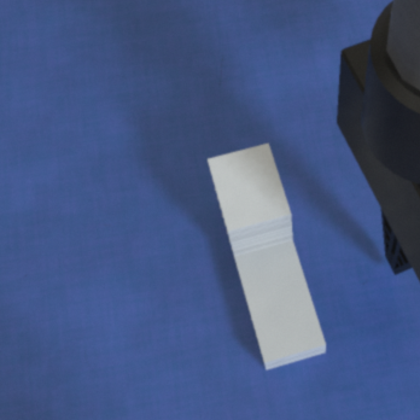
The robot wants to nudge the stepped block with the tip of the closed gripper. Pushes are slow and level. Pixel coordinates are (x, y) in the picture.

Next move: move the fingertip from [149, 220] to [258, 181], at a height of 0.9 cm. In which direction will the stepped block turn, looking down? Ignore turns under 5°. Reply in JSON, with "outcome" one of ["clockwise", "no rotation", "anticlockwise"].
{"outcome": "clockwise"}
